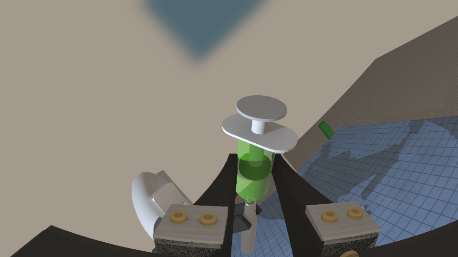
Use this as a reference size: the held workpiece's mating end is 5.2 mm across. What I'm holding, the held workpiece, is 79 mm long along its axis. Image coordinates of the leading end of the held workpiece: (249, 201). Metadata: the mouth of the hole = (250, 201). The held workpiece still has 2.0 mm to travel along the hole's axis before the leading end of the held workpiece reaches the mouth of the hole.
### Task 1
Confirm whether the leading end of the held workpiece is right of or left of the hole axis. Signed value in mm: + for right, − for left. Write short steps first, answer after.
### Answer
Leading end at (249, 201), hole at (250, 201)
Gap along the axis ≈ 2.0 mm
Pushed straight in, it lands at (249, 202)
Its miss has a component of 0.7 px left
Scale that way ≈ 1.33 px/mm
Offset = 0.7 / 1.33 = 0.5 mm
Answer: -0.5

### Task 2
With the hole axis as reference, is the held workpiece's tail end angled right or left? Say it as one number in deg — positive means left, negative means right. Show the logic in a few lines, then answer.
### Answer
Leading end at (249, 201)
50 mm back along its center line: (256, 149)
If it were straight, that would be at (252, 149)
The difference has a component of 4.7 px right
At about 1.69 px/mm, that's 4.7 / 1.69 = 2.8 mm
Its tail end leans asin(2.8 / 50) = 3° that way, so its leading end points left
Answer: -3

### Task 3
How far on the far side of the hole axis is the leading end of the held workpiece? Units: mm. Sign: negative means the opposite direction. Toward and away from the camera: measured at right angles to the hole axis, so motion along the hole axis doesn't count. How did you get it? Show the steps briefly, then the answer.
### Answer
Leading end at (249, 201), hole at (250, 201)
Gap along the axis ≈ 2.0 mm
Pushed straight in, it lands at (249, 202)
Its miss has a component of 1.5 px towards the camera
Scale that way ≈ 1.04 px/mm
Offset = 1.5 / 1.04 = 1.4 mm
Answer: -1.4

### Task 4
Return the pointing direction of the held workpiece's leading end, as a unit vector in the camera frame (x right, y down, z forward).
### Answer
[-0.02, 0.83, 0.55]
